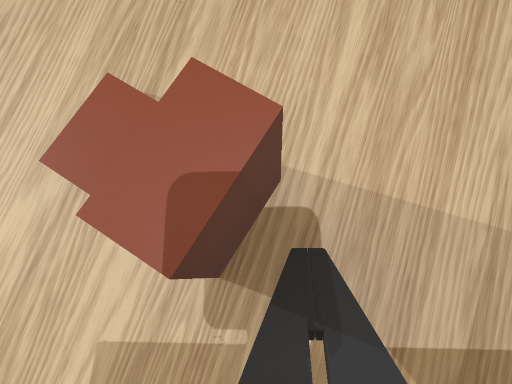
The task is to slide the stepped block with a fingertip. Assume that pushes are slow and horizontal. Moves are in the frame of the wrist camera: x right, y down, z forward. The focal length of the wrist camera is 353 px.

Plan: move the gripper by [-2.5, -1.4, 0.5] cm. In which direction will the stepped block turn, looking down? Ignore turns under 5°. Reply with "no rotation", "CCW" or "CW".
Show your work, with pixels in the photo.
The push goes from [307, 252] to [231, 210].
In the photo, it goes mostly left.
The center of mass is at [184, 180]. Projected to the push's height, it's at [195, 191].
The push's line passes through the center of mass.
Pushing left, through the center of mass, slides it with almost no turn.
Answer: no rotation
